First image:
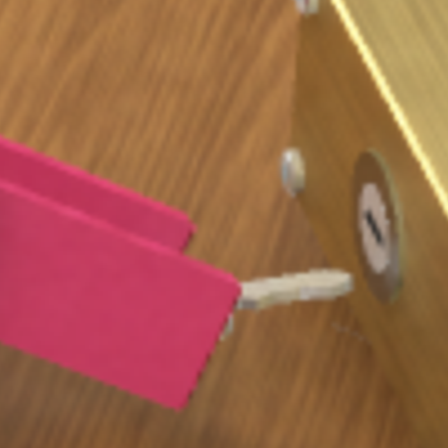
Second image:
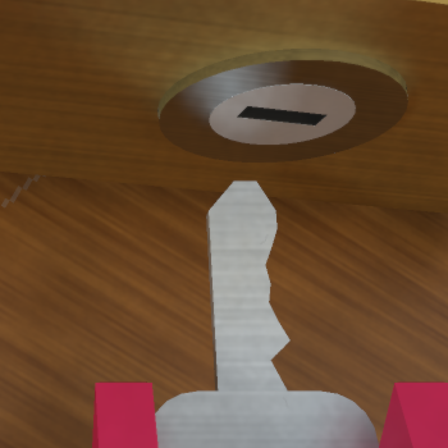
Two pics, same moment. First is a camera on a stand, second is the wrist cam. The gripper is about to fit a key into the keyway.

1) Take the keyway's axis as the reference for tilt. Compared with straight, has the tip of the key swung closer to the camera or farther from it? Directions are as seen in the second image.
closer

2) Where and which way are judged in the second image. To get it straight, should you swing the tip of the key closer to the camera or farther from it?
farther

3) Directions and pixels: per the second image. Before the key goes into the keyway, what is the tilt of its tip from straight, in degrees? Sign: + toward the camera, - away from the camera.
+3°

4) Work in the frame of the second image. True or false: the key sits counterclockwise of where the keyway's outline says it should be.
True.

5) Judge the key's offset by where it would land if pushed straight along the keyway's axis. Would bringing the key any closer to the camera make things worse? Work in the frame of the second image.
No

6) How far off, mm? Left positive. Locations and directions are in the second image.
4.1 mm
